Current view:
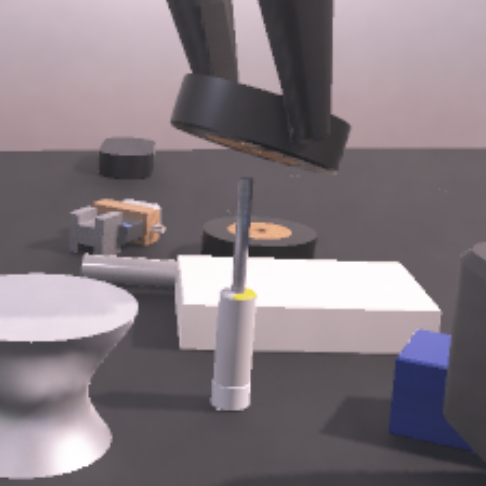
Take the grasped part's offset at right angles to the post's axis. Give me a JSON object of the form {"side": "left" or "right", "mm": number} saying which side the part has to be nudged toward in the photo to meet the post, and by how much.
{"side": "left", "mm": 1.1}
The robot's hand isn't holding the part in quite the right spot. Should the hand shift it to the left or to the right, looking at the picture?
It should shift it to the left.
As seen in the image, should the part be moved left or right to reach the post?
Left
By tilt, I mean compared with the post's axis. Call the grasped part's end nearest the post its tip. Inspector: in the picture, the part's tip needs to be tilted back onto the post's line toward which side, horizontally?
Right
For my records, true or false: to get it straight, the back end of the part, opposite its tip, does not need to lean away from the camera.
True
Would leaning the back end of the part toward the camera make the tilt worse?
No
